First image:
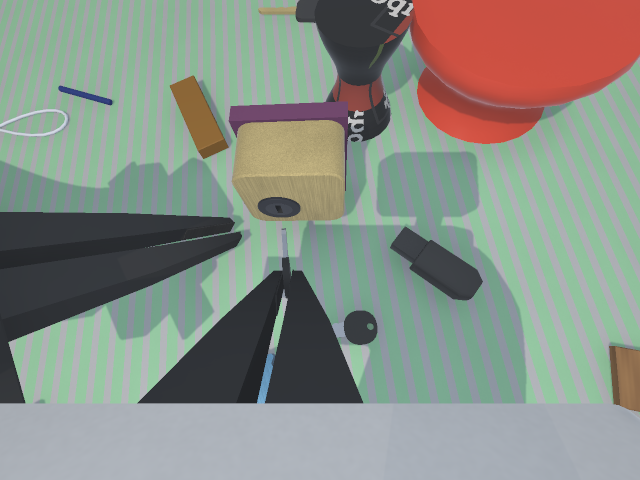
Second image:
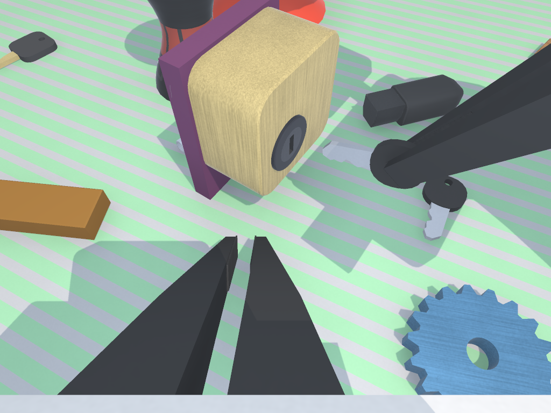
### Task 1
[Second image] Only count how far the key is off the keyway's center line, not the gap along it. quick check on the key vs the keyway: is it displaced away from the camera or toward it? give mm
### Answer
away from the camera, 1.3 mm
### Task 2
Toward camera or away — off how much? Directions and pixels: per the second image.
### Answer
1.3 mm away from the camera.
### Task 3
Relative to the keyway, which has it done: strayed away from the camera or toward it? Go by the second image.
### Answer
away
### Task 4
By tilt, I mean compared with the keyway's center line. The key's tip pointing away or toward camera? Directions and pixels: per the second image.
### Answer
away
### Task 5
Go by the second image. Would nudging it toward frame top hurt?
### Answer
Yes
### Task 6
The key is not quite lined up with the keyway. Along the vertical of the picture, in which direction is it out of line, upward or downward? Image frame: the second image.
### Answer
Upward
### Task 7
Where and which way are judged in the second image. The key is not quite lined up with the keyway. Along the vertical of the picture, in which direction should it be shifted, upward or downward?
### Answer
Downward
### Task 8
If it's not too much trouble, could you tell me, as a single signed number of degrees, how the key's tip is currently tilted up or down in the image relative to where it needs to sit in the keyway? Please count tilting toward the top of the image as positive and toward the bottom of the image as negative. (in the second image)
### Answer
-14°
